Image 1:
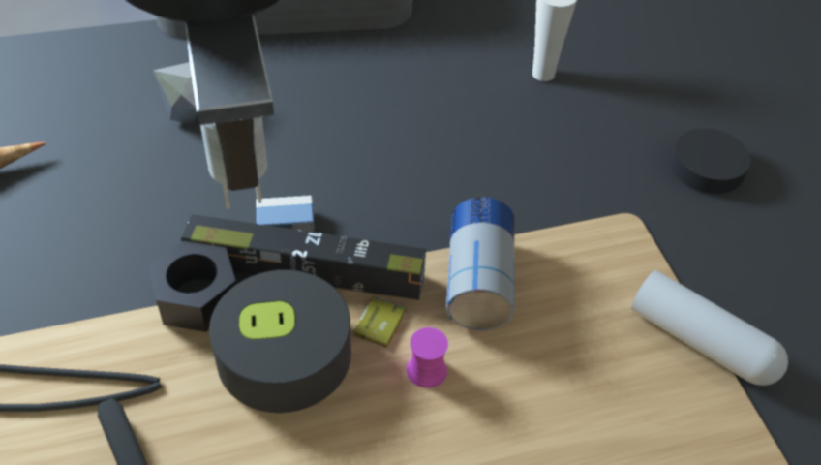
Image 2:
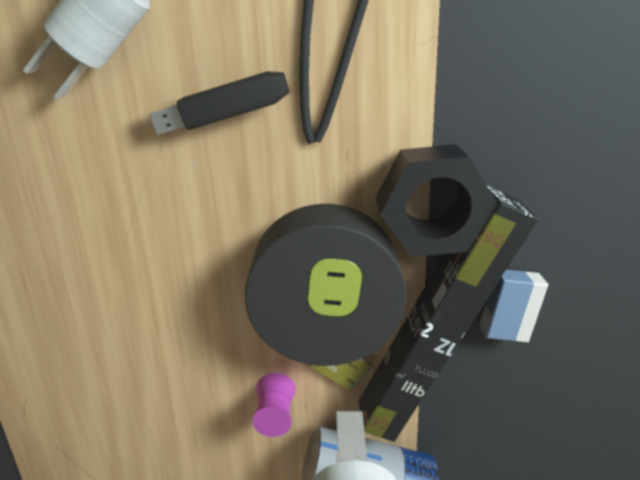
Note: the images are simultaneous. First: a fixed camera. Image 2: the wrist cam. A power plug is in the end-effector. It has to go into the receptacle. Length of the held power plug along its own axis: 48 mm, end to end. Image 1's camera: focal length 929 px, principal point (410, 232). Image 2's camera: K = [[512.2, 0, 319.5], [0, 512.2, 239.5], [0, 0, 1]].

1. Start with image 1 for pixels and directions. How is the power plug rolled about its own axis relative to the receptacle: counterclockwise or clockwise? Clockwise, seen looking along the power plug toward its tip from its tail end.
counterclockwise

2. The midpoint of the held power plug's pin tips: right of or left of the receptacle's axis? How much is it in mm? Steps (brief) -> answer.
Tip at (243, 201), receptacle at (267, 319)
Gap along the axis ≈ 79.3 mm
Pushed straight in, it lands at (261, 318)
Its miss has a component of 6.0 px left
Scale that way ≈ 2.18 px/mm
Offset = 6.0 / 2.18 = 2.8 mm
Final answer: left, 2.8 mm

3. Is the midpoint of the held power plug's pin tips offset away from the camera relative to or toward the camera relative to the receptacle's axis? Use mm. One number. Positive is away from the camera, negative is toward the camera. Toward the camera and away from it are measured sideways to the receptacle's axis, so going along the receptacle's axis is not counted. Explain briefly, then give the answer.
Image 1: tip at (243, 201), receptacle at (267, 319)
Image 2: tip at (348, 432), receptacle at (334, 288)
Let g be the gap along the axis, d the offset away from image 1's camera, and s the offset to the right in image 1
s ≈ -2.8 mm
In image 1 it looks 48.6 mm out along the axis: 0.6 g + 0.8 d = 48.6
In image 2 it looks 1.7 mm across the axis (right is positive): 1.0 d - 0.08 s = 1.7
Solving: g = 79.0 mm, d = 1.5 mm
Final answer: 1.5

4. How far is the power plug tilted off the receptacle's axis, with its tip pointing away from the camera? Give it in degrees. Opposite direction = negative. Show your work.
If it were straight, the power plug would be seen about 44° from end-on
It's seen about 44° from end-on
Its tail end leans 44 - 44 = 0°
Final answer: 0
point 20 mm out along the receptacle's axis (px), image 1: (263, 293)
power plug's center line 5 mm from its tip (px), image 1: (242, 192)
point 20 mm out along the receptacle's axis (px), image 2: (335, 315)
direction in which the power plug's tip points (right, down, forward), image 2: [0.00, -0.40, 0.92]
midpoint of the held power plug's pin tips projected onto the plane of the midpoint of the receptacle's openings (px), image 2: (338, 282)
